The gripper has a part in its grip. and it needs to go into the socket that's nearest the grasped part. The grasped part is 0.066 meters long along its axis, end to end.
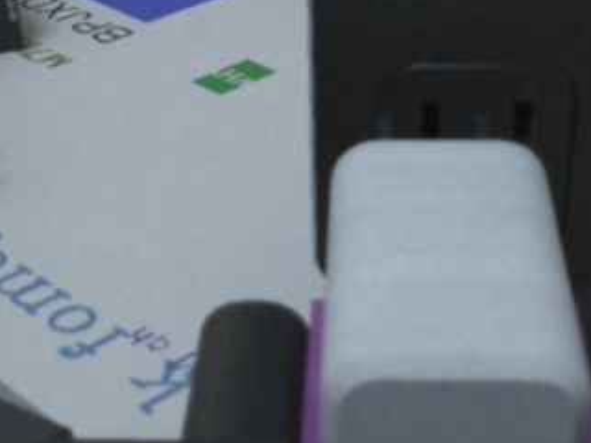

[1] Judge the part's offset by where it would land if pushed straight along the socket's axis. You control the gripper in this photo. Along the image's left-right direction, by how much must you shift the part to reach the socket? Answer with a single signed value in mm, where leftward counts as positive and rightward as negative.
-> -6.3 mm
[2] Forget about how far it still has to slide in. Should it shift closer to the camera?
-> No
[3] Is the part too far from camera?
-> No
